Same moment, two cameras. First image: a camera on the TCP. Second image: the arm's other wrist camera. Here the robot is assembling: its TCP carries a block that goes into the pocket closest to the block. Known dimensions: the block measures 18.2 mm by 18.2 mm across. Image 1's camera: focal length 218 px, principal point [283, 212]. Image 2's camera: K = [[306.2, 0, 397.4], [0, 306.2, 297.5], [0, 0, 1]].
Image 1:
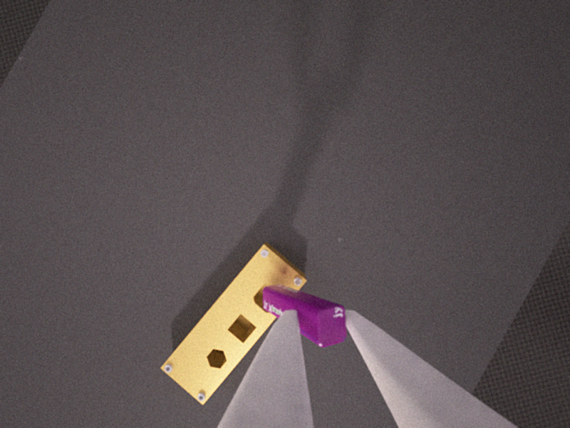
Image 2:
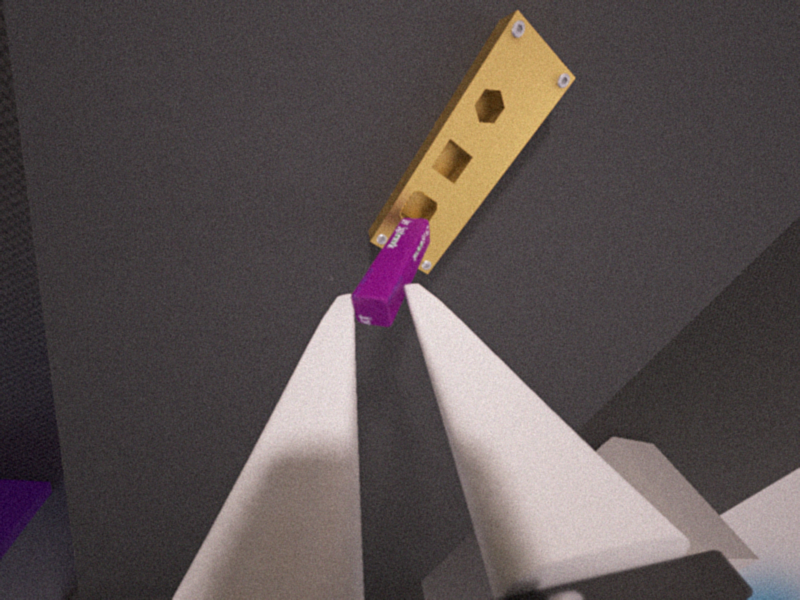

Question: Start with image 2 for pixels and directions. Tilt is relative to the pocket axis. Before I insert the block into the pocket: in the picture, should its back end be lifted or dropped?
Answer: Lifted
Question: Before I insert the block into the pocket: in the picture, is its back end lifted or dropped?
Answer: Dropped
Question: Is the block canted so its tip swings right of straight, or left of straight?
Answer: Right
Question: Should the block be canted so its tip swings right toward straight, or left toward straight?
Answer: Left
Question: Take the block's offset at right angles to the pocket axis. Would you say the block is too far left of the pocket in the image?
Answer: Yes
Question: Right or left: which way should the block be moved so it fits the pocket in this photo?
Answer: right
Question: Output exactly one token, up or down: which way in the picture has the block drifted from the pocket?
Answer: down
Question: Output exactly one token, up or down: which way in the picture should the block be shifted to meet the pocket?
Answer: up
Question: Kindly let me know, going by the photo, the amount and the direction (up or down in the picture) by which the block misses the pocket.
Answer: Down, 8.1 mm
